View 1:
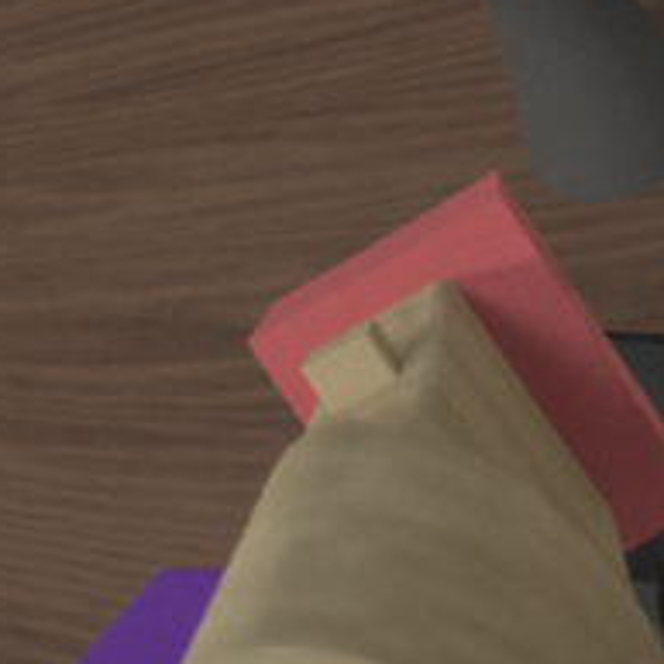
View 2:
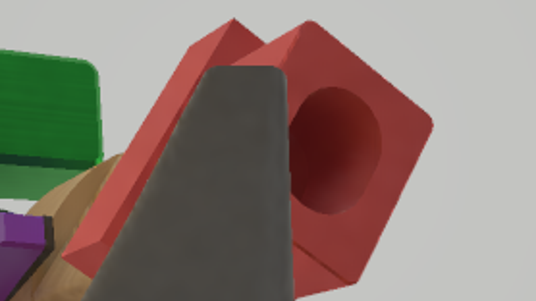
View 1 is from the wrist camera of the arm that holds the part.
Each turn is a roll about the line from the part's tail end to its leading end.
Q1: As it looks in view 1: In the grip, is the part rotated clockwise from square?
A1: No
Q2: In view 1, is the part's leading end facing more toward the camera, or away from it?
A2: Away
